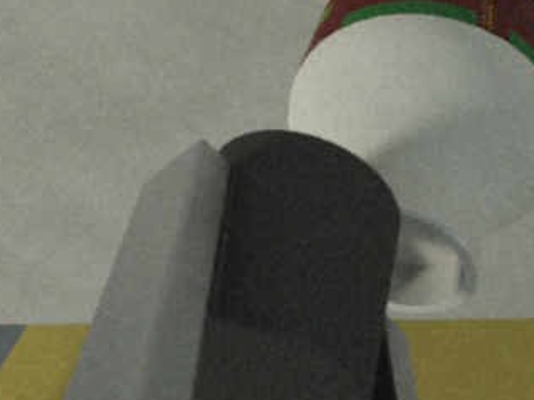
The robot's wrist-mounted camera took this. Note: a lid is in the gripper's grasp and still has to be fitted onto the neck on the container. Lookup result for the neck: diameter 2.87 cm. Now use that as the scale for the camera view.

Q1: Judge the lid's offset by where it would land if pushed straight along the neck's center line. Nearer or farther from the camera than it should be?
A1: nearer

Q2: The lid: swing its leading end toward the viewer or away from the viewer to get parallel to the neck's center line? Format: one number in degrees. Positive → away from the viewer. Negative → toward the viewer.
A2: 0

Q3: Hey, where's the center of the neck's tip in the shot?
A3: (396, 264)

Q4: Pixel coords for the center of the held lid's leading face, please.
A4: (301, 202)

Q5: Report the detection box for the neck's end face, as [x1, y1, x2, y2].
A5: [320, 211, 476, 312]

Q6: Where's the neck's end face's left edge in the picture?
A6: (321, 241)

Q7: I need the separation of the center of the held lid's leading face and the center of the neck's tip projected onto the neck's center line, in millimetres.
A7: 3 mm

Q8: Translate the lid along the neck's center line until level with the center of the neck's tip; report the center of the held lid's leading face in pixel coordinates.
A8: (305, 187)

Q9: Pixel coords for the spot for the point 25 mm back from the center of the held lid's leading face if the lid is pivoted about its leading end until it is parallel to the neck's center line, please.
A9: (254, 343)
